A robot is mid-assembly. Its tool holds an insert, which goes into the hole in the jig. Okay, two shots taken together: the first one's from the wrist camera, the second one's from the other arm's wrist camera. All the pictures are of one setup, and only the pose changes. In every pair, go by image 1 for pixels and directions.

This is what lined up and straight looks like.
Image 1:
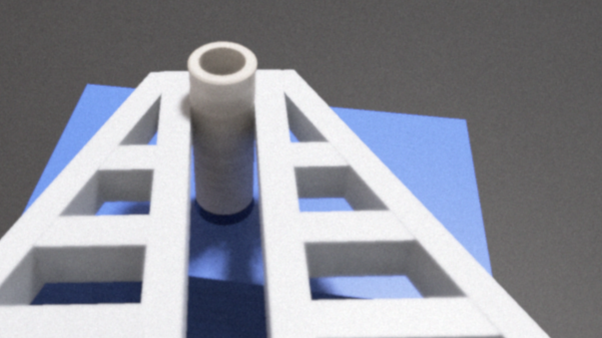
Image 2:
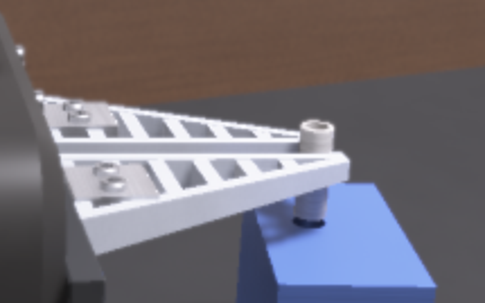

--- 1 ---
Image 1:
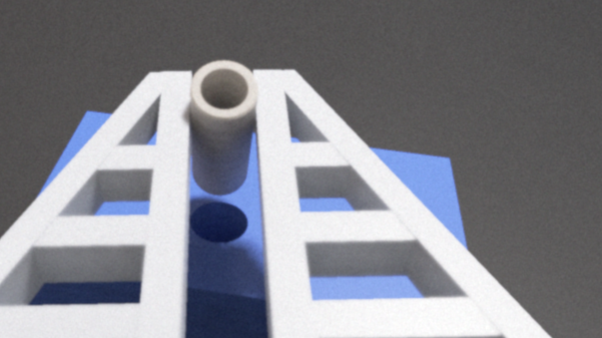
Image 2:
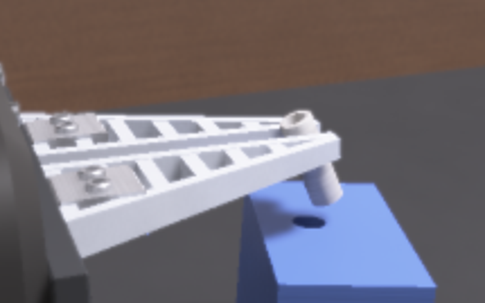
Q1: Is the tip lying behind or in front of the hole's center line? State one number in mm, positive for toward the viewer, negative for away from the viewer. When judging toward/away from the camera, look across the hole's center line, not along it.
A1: -4
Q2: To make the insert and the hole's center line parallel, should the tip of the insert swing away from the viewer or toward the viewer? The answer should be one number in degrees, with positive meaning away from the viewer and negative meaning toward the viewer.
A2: -26
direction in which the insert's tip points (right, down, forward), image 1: [-0.03, 0.54, 0.84]

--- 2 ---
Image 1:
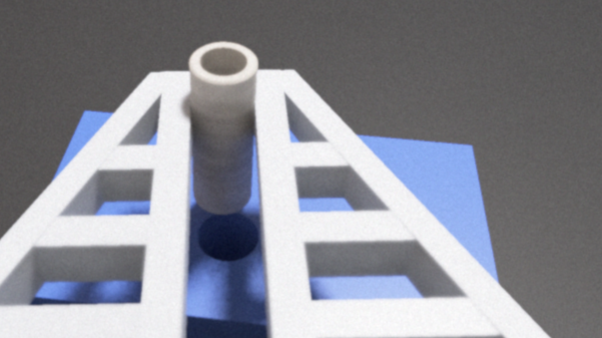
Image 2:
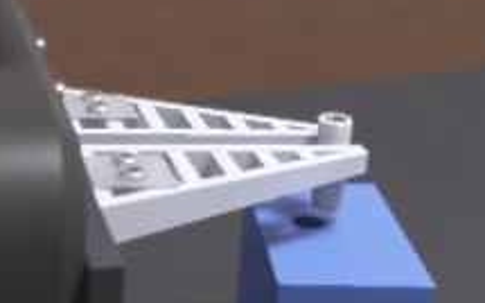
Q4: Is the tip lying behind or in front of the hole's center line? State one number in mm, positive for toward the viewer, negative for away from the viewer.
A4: -4
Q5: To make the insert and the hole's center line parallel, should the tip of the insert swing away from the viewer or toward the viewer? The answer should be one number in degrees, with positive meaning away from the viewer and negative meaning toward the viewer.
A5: 0
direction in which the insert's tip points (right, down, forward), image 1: [-0.01, 0.79, 0.62]
